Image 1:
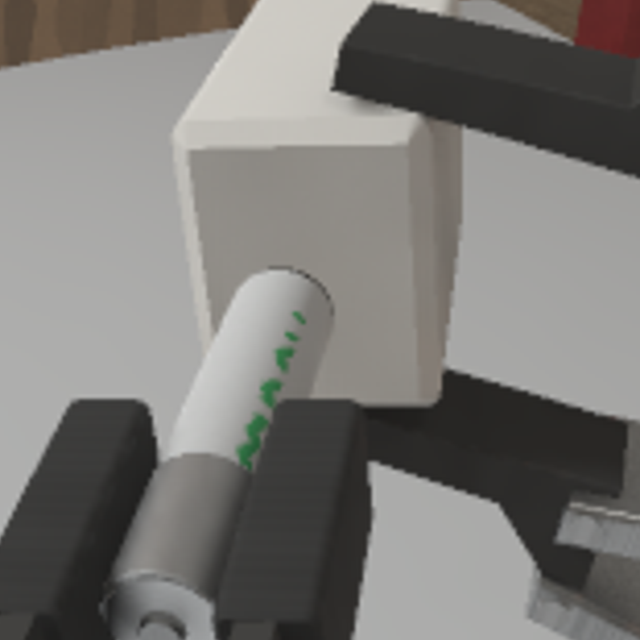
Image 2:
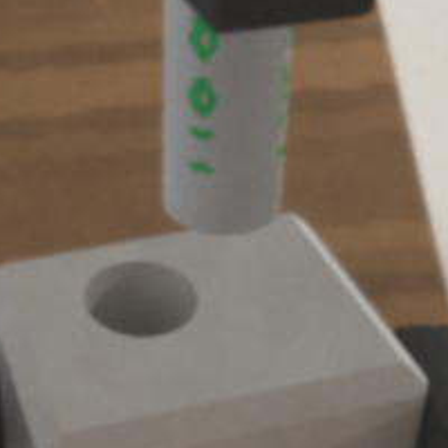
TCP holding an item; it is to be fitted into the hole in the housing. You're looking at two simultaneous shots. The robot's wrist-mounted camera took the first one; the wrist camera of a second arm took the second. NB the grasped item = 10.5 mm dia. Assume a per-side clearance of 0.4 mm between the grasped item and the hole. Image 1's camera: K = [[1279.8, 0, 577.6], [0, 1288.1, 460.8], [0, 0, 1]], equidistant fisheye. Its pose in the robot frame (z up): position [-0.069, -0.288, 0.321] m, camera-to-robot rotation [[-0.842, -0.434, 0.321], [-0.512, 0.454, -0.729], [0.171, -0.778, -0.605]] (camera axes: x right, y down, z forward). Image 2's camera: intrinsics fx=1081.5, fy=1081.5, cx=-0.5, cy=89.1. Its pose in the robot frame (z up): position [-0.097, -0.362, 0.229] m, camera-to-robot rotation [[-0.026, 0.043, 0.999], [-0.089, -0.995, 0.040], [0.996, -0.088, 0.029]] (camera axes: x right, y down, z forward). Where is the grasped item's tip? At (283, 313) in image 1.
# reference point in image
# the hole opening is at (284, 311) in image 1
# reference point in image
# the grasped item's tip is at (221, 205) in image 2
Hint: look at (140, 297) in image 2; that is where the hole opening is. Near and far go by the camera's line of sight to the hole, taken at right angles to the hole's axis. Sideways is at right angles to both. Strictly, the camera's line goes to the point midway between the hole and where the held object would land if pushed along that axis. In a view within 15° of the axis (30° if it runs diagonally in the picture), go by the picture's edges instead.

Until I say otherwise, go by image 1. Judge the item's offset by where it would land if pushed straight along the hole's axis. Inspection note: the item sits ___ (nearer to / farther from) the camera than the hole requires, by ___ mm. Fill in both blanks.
Nearer to, 7 mm

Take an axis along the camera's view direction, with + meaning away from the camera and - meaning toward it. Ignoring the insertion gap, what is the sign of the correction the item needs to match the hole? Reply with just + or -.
+

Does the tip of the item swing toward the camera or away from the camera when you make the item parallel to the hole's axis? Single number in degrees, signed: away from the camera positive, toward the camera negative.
1

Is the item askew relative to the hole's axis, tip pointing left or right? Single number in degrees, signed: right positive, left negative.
2

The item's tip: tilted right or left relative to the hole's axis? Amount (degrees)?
Right, 2°
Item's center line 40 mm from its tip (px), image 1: (177, 589)
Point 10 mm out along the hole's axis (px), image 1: (268, 361)
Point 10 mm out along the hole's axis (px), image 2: (141, 215)
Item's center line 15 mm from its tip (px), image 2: (226, 60)
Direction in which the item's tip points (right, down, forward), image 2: [0.07, 0.88, 0.46]
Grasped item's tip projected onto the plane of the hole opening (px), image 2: (215, 301)
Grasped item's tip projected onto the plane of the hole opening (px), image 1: (302, 257)
